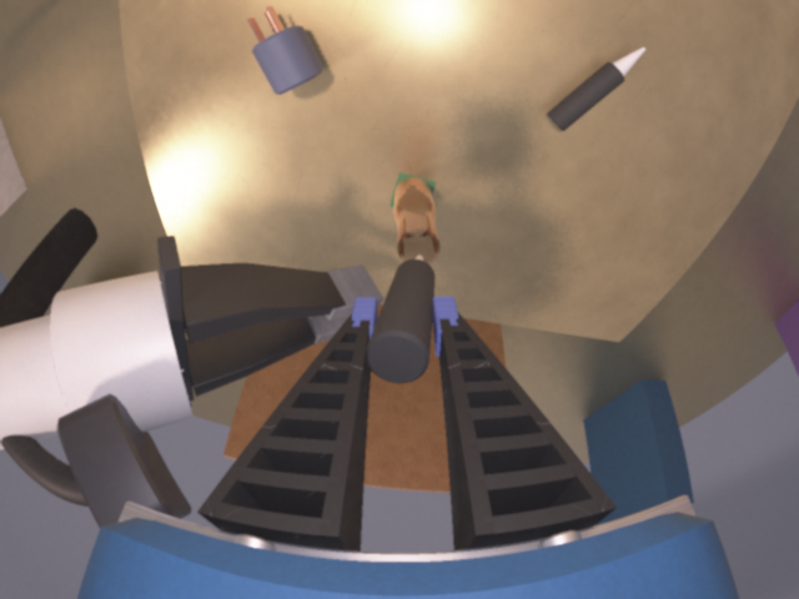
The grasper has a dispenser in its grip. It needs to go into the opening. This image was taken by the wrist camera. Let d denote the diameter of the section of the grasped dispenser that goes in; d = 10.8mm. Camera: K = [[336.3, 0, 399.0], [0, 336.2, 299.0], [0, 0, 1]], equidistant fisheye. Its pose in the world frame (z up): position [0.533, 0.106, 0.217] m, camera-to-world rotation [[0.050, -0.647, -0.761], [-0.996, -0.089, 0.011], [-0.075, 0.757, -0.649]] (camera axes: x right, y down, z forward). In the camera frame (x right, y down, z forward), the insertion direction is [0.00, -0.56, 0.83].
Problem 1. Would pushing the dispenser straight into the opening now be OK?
Not yet. Swing the dispenser's back end 6° right and 10° away from the camera, pivoting on its tip. Then guide it straight in.
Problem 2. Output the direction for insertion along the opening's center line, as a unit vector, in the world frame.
[-0.27, 0.05, -0.96]
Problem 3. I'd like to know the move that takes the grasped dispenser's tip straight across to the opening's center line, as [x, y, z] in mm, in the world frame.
[2.0, 0.4, -0.5]
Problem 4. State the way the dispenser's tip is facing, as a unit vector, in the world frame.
[-0.41, -0.07, -0.91]
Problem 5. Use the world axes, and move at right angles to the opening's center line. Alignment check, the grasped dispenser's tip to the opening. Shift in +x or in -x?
+x
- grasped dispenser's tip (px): (419, 257)
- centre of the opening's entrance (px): (418, 248)
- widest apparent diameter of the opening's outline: 37 px
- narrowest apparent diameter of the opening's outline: 33 px
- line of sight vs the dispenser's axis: 18°
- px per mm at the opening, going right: 2.1
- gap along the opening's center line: 5.2 mm
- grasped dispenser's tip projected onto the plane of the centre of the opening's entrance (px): (419, 252)
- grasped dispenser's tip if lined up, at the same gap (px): (419, 253)
